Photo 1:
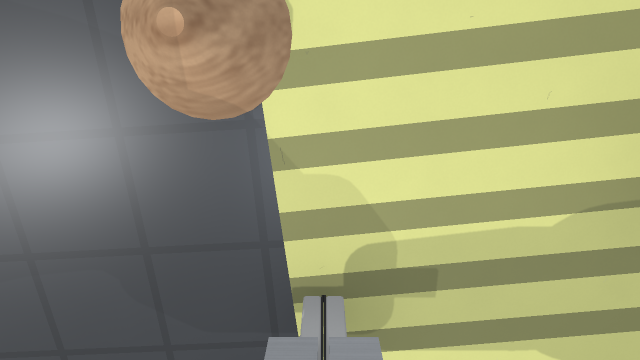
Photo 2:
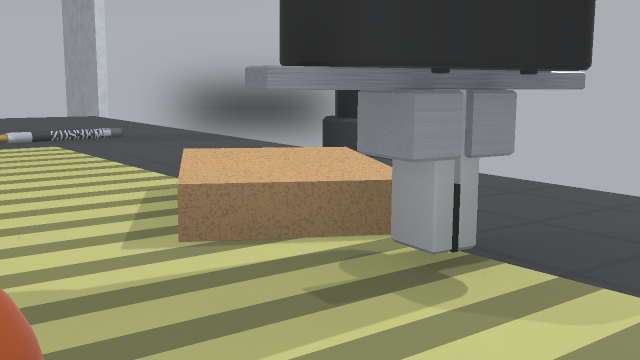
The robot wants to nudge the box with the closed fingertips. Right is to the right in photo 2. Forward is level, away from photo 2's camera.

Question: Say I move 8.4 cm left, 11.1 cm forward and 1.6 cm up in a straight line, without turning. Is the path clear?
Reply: No.
